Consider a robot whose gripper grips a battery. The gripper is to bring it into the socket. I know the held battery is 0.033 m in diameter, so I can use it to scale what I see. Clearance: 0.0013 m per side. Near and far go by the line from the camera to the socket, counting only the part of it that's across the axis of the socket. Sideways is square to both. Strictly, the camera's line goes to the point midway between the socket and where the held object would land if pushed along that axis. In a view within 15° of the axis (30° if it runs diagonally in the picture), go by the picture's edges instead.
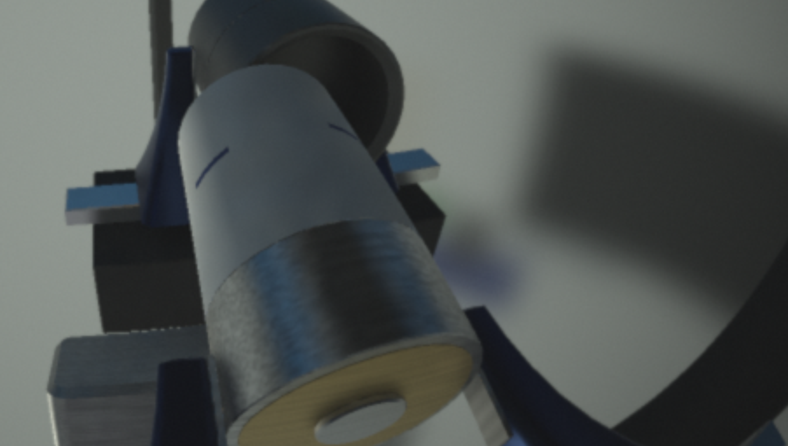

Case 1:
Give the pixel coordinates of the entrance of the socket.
(319, 119)

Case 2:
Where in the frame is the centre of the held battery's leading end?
(259, 136)

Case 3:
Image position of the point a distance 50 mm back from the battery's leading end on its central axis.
(336, 345)

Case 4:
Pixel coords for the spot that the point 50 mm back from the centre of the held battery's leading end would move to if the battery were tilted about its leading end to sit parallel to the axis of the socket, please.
(356, 328)

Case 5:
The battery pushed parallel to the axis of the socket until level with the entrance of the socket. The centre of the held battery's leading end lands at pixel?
(257, 133)

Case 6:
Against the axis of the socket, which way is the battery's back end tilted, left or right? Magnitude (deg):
Left, 4.0 deg

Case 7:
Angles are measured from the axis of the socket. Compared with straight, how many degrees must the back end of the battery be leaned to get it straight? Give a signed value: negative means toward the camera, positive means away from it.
-1.5°

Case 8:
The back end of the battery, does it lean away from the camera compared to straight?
Yes
